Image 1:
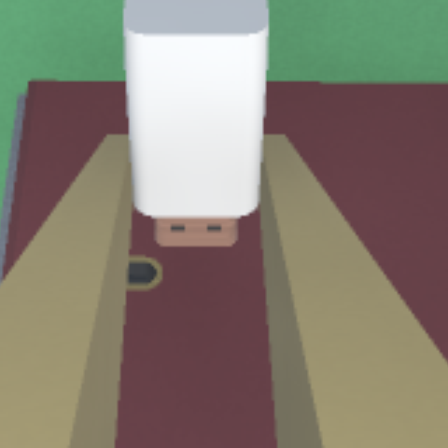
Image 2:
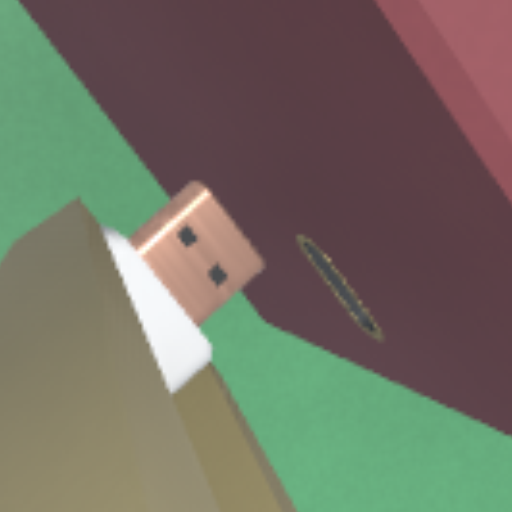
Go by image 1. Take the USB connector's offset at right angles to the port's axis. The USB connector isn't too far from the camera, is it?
Yes, it is.
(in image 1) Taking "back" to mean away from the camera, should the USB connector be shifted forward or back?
forward
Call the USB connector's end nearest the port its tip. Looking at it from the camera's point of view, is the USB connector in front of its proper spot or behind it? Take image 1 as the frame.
behind
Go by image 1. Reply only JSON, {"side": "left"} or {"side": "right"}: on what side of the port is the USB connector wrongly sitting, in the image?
{"side": "right"}
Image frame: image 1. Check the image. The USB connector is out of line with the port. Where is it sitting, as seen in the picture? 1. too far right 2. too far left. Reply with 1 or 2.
1
